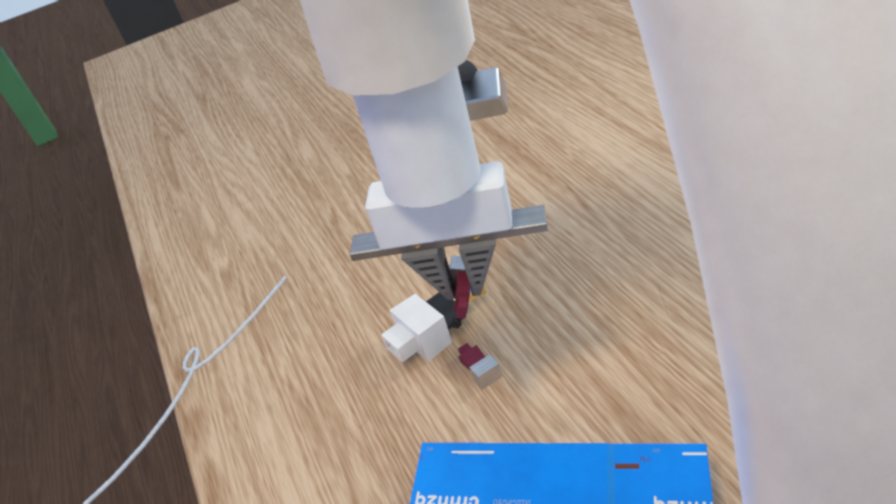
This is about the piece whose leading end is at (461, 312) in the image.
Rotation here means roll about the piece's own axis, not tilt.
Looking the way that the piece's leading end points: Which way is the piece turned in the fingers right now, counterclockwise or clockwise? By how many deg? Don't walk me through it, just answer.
Counterclockwise, 18°
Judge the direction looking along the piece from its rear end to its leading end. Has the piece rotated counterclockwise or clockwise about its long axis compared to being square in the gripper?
Counterclockwise
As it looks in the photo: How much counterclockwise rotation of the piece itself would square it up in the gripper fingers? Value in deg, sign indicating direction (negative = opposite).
18
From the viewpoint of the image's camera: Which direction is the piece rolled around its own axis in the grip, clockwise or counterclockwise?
Clockwise
